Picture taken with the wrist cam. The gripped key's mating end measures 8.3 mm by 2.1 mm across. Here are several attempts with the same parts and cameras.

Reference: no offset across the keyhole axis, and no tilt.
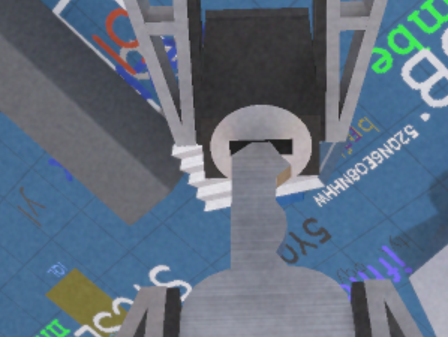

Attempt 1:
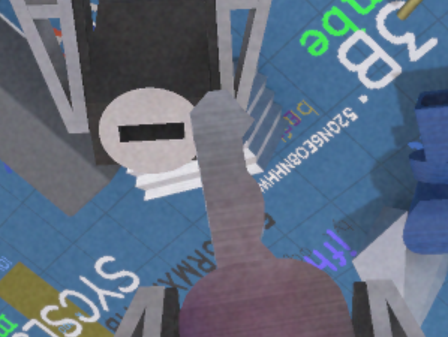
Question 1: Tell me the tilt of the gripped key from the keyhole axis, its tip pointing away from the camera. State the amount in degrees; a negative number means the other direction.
-18
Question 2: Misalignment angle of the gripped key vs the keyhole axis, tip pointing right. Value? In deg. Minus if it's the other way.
-8
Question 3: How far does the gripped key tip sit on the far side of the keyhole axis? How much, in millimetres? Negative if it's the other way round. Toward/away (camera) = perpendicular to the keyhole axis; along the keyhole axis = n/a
-6.9
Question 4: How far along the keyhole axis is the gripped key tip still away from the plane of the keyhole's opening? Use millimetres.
1.4 mm

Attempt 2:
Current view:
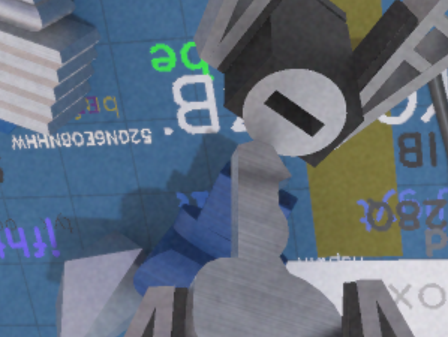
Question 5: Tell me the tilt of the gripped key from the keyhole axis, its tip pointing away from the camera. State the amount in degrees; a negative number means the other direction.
0
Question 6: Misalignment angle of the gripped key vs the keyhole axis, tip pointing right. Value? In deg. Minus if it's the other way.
0
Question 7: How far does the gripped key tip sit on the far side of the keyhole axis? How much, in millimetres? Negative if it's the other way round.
5.3
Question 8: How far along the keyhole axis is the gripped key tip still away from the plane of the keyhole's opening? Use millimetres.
0.1 mm

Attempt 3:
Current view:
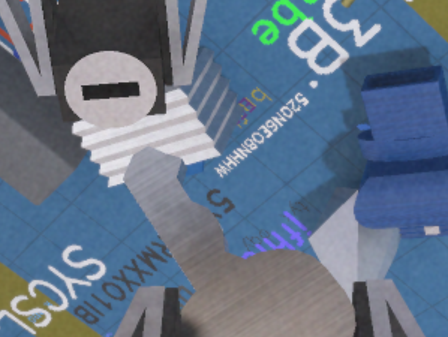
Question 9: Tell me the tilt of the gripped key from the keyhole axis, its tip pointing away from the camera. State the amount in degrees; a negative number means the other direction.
0
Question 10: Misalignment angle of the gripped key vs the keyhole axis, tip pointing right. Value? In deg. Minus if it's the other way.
-22
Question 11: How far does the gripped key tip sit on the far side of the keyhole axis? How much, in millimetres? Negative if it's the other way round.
-5.2
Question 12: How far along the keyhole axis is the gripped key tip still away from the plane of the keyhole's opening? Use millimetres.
24.3 mm
